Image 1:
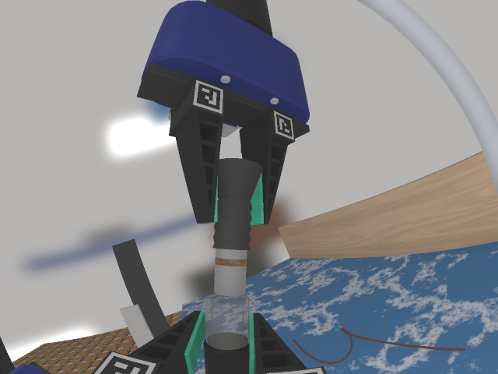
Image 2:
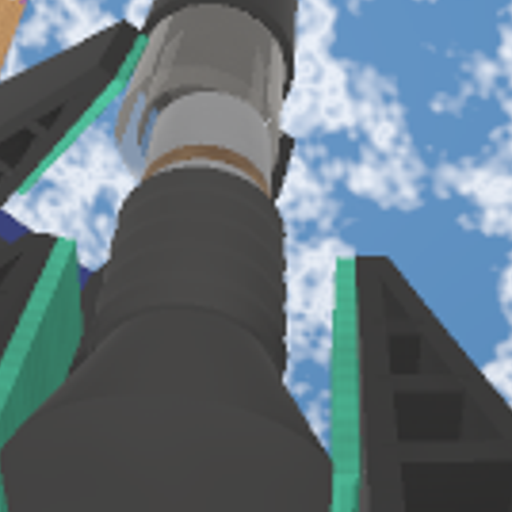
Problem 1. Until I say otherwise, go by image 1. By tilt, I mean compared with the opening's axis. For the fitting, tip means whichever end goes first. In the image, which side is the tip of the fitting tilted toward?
Left

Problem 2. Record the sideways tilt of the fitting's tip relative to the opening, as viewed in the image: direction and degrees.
Left, 3°

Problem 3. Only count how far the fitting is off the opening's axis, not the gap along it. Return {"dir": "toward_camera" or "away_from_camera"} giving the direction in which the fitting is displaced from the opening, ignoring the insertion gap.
{"dir": "away_from_camera"}

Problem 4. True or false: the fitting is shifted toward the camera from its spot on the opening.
False

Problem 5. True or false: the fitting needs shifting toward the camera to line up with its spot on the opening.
True

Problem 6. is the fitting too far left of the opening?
no

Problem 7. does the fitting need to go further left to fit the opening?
yes

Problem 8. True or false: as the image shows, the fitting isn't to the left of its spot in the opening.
True
